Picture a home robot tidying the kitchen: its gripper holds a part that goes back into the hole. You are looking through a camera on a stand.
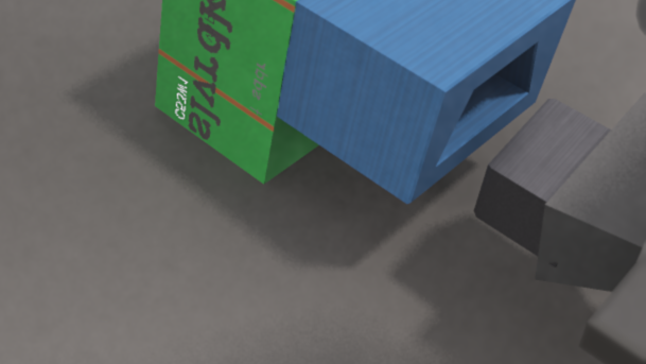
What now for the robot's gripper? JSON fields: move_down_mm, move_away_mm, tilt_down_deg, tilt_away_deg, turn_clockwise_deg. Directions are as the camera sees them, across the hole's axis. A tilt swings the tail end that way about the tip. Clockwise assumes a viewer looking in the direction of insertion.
{"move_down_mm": -5.3, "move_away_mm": 0.2, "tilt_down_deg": 1, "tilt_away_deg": 2, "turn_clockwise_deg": 20}

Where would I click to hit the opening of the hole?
(495, 97)

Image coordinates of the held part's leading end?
(517, 148)

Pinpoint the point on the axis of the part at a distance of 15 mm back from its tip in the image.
(594, 194)

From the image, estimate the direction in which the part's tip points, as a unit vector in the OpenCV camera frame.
[-0.69, -0.52, 0.50]

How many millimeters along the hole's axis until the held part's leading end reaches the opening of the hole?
8.1 mm

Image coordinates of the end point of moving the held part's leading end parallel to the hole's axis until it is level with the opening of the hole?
(477, 124)
